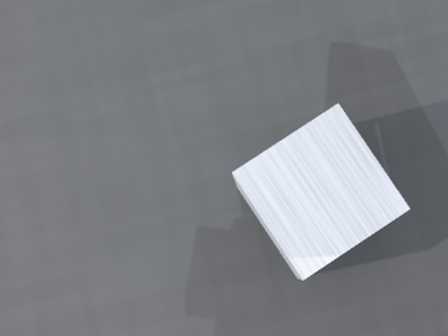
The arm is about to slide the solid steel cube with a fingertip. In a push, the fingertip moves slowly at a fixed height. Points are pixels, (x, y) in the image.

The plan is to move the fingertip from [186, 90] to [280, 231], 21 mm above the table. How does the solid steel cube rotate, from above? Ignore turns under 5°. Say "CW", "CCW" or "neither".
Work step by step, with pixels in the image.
In the image, it goes mostly down.
The center of mass is at [316, 197].
The push's line passes left of the center of mass.
Pushing down, left of the center of mass, turns it counterclockwise.
Answer: CCW
